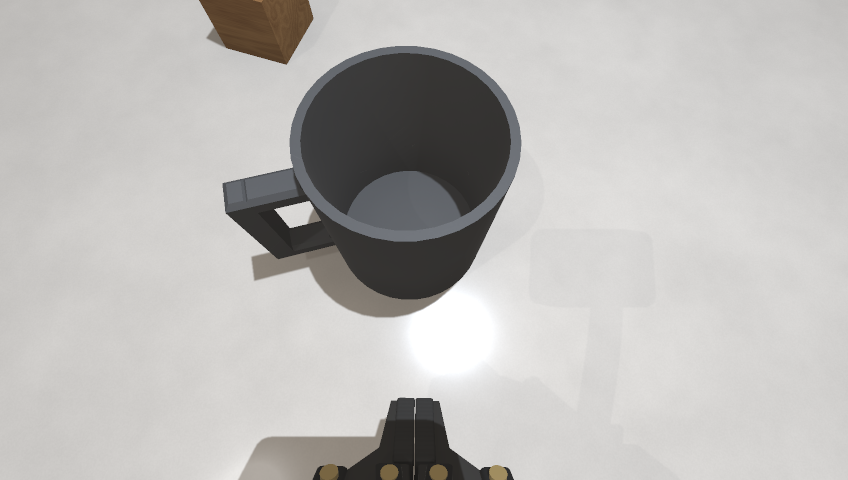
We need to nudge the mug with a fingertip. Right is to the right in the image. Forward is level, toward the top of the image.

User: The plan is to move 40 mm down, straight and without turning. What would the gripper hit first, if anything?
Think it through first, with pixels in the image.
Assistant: Path of the gripper's tip: (414, 418) to (415, 409)
Height above the table: 55 mm to 14 mm
Nothing is in the way.
Answer: Nothing
